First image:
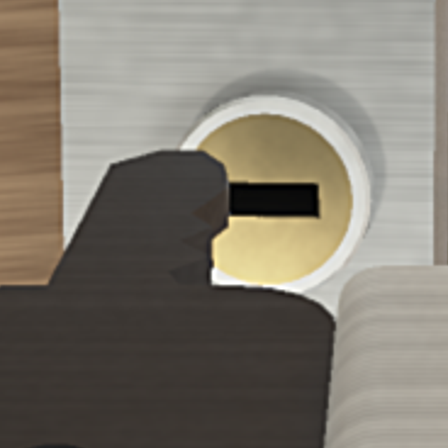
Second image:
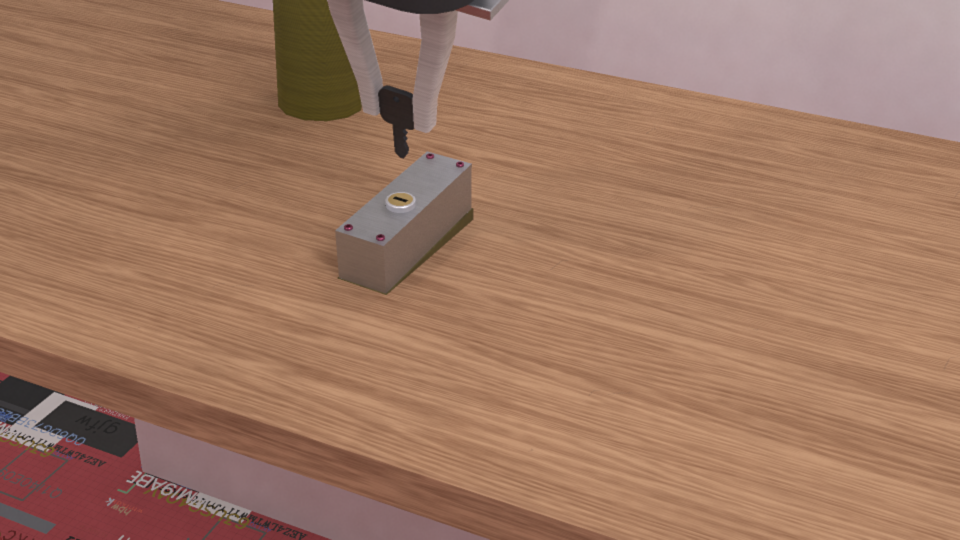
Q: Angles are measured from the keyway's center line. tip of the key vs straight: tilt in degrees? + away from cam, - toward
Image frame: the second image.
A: +10°
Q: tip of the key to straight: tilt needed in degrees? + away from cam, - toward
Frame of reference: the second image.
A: -10°
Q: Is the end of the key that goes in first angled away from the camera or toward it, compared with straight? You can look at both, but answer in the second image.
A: away
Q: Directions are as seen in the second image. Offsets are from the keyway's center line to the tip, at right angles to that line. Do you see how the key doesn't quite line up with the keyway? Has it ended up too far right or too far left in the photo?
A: It's ended up too far right.
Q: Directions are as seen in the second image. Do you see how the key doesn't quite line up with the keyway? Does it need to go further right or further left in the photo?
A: It needs to go further left.
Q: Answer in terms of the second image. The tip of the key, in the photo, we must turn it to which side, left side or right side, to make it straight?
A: left
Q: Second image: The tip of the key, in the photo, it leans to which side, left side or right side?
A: right
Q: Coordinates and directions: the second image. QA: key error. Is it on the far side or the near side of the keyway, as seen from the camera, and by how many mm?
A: Far side, 7 mm
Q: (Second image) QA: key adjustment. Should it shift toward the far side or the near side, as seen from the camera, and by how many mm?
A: Near side, 7 mm
